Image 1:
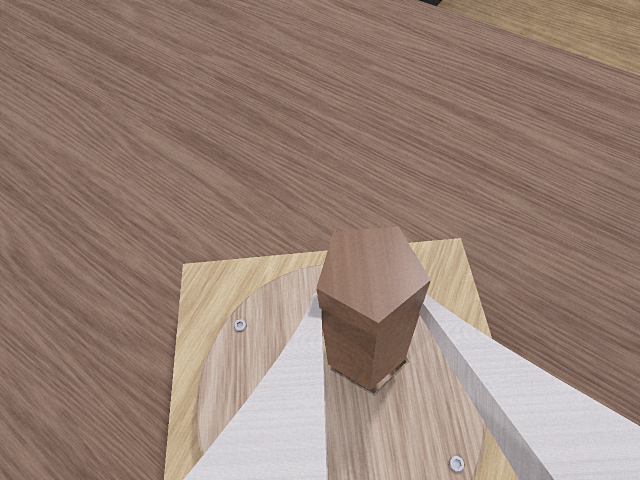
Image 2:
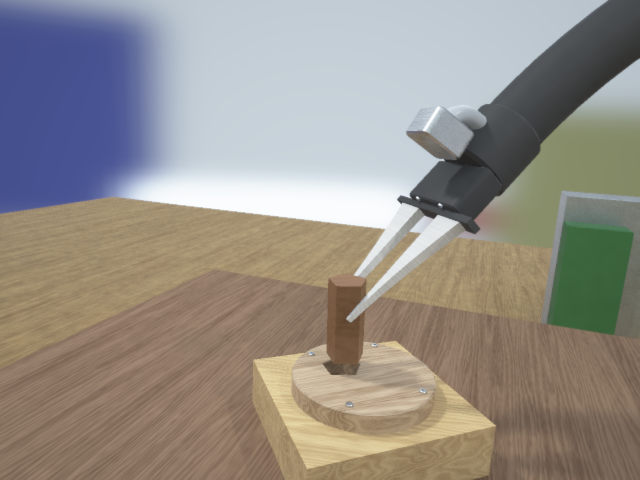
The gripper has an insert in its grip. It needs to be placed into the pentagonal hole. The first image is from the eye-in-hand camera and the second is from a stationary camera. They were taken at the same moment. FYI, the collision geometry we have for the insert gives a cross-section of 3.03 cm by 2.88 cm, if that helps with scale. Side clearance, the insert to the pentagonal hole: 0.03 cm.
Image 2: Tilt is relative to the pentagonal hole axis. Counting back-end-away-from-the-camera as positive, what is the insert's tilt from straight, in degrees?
-3 degrees

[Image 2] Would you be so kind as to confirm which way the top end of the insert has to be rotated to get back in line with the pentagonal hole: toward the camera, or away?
Away

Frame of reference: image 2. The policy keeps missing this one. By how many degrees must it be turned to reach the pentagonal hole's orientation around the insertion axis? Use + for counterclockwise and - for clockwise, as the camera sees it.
2°

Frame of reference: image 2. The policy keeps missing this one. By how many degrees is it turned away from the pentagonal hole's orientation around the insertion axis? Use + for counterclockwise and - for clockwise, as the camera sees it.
-2°

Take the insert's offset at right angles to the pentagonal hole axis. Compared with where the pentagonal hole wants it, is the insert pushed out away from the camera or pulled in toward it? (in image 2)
Pulled in

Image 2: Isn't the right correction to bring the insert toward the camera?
No

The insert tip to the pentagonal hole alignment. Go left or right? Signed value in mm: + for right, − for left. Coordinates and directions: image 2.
-2.1

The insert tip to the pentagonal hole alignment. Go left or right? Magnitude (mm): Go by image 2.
Left, 2.1 mm
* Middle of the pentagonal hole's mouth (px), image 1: (367, 353)
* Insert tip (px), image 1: (365, 349)
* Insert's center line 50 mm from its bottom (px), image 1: (369, 293)
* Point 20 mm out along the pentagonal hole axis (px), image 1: (371, 337)
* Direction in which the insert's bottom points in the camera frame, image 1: [0.07, 0.56, 0.83]
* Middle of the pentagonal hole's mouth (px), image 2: (341, 366)
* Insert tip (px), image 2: (345, 355)
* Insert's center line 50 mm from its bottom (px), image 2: (347, 299)
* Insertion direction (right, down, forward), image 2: [-0.05, 0.98, 0.21]
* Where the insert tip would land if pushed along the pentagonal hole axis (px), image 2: (344, 367)
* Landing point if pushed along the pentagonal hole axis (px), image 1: (363, 356)
